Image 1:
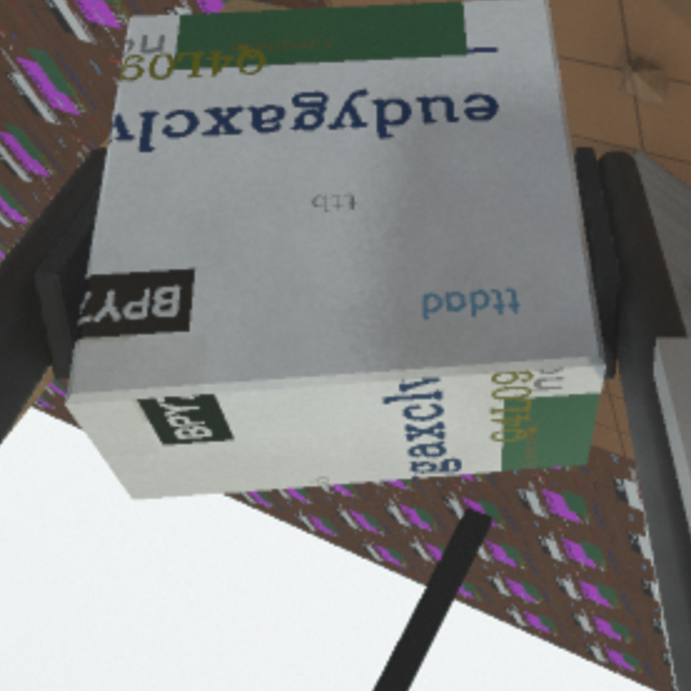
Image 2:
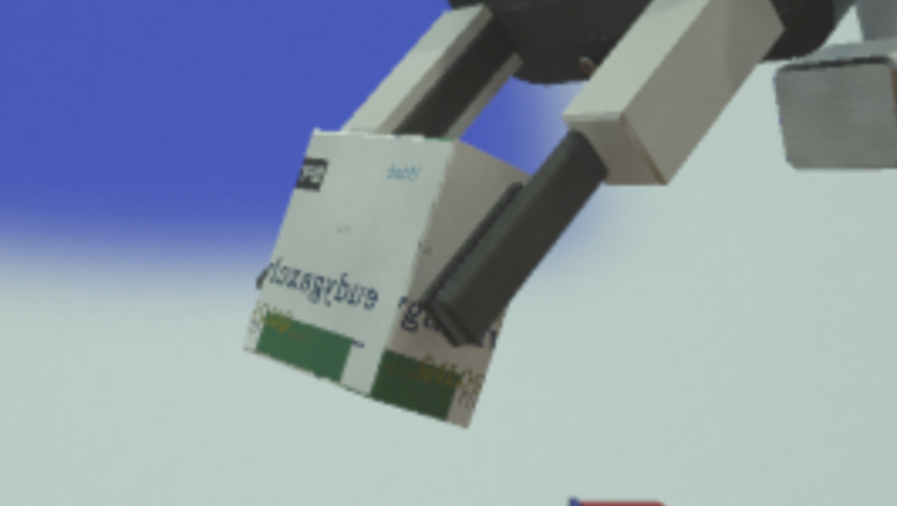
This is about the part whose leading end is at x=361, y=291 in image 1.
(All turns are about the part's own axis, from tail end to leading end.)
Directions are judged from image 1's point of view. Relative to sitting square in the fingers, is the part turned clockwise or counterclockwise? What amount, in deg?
Counterclockwise, 5°
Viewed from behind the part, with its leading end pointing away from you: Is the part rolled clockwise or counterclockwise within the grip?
Counterclockwise
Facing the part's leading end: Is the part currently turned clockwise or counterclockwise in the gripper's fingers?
Clockwise
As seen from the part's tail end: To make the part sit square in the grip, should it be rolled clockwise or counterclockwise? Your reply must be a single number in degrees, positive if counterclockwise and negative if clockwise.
-5
